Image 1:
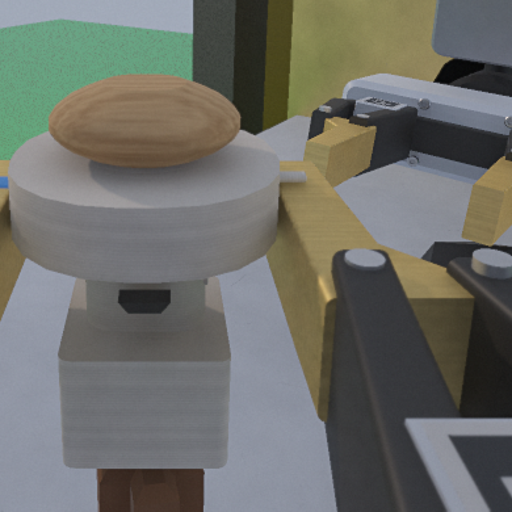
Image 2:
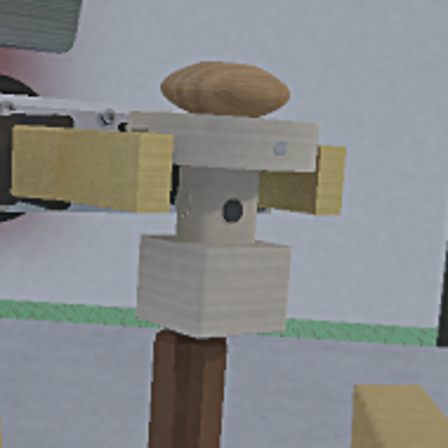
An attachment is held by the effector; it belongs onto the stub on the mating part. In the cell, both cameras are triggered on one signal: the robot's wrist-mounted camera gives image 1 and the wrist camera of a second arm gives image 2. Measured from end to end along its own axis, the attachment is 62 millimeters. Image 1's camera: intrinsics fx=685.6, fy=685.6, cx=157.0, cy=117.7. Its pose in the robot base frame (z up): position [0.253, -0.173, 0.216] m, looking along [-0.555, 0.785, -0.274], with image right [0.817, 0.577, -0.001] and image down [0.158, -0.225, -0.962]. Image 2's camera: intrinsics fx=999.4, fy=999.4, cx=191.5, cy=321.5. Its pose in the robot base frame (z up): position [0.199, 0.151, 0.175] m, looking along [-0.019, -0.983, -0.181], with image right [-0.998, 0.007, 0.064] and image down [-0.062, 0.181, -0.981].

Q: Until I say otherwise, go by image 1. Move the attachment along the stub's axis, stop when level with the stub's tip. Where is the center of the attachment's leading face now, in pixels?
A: (146, 426)
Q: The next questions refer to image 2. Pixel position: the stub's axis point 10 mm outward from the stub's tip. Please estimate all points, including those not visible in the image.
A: (194, 291)
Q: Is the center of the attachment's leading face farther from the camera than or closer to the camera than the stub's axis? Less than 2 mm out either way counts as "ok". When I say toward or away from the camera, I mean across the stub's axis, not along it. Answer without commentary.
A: closer
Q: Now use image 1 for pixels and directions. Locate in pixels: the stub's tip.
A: (149, 452)
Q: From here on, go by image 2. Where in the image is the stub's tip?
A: (191, 331)
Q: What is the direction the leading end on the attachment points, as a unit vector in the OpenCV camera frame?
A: [-0.06, 0.98, 0.18]
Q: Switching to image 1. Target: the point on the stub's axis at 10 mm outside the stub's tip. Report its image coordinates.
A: (148, 403)
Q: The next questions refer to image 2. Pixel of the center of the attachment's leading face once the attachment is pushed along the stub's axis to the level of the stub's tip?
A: (208, 336)
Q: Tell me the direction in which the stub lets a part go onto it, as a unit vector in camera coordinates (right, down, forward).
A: [-0.06, 0.98, 0.18]
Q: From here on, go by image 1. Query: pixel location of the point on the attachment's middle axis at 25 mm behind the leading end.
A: (145, 289)
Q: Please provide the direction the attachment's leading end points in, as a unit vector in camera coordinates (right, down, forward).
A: [0.00, 0.96, 0.27]
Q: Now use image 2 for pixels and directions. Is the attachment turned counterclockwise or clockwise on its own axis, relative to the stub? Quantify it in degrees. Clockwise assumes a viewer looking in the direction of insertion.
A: 9° clockwise
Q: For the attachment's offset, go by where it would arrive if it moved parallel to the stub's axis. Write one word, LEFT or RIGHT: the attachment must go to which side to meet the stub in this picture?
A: LEFT
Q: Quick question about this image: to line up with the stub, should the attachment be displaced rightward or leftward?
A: It should be displaced leftward.
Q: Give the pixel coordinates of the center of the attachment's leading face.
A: (209, 324)
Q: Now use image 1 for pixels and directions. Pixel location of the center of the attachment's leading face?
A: (146, 412)
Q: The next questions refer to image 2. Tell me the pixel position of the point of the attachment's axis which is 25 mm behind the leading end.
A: (216, 221)
